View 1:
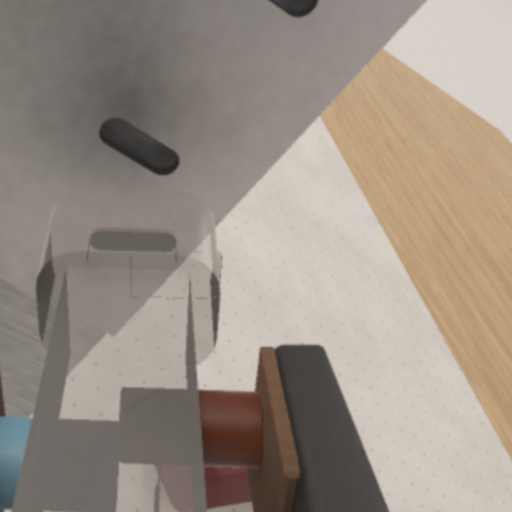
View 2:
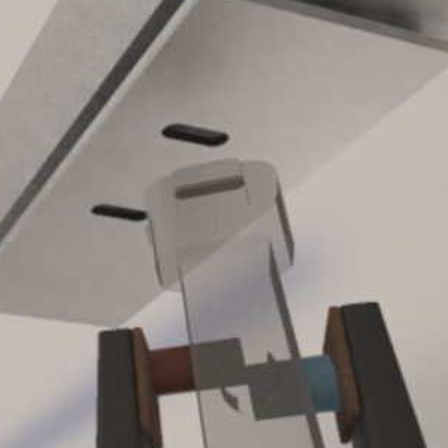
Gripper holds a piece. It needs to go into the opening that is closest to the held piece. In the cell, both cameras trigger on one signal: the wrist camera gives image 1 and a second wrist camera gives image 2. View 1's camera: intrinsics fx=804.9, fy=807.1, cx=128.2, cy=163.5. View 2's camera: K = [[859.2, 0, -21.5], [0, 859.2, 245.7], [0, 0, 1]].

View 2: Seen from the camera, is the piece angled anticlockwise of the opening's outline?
Yes
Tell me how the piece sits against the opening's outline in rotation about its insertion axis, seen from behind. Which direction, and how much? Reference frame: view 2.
Counterclockwise, 35 degrees
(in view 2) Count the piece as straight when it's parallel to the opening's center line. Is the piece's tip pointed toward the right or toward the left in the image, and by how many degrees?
Toward the left, 3°
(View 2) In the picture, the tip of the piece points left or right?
left
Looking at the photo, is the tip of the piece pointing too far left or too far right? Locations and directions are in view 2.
It's pointing too far left.
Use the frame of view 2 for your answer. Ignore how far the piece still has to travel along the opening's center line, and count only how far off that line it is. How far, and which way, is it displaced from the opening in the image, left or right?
0.9 mm right
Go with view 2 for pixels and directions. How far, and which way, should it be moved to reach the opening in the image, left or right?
0.9 mm left
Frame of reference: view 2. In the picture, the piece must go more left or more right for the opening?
More left
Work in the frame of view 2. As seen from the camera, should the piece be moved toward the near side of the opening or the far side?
far
